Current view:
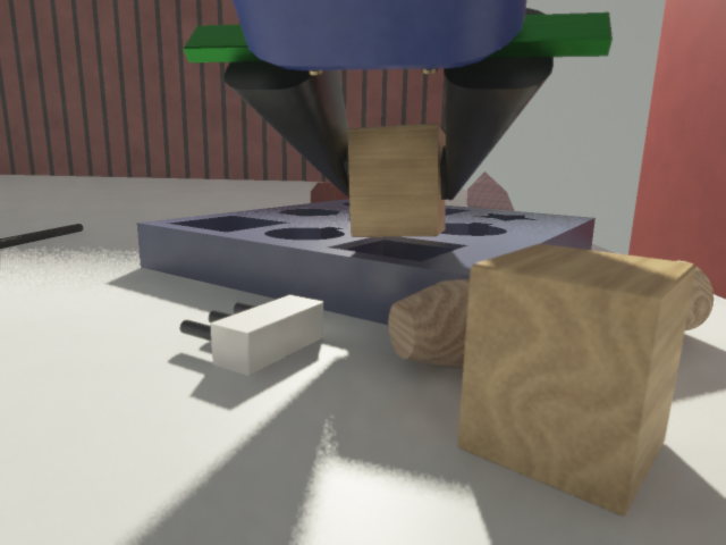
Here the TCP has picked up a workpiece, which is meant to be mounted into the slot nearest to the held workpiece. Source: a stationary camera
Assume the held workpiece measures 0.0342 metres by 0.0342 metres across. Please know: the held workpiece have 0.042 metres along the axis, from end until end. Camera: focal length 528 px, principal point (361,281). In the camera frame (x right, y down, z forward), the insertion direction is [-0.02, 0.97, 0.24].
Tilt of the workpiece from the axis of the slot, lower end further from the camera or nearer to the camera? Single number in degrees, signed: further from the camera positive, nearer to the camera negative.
-5

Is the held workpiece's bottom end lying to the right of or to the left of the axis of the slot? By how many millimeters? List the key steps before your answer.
Lower end at (400,233), slot at (399,246)
Gap along the axis ≈ 5.5 mm
Pushed straight in, it lands at (400,246)
Its miss has a component of 1.0 px to the right
Scale that way ≈ 2.38 px/mm
Offset = 1.0 / 2.38 = 0.4 mm
So: right, 0.4 mm

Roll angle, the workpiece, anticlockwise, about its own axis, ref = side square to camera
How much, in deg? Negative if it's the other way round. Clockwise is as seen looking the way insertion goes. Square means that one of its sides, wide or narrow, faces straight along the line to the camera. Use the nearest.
-9

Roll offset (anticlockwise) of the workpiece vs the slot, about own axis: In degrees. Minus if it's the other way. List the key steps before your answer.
Across its lower end, its midline runs from (362,234) to (440,233)
Matched to the slot, that would run from (367,233) to (436,234)
So it's rolled about 21° anticlockwise
So: +21

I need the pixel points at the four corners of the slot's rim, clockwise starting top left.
(332,247), (383,235), (462,245), (418,260)

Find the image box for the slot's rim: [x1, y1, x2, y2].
[332, 235, 462, 260]

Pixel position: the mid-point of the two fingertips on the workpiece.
(400,188)

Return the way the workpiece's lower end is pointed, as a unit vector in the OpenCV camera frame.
[0.03, 0.99, 0.16]

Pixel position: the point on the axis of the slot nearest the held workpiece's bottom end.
(399,233)
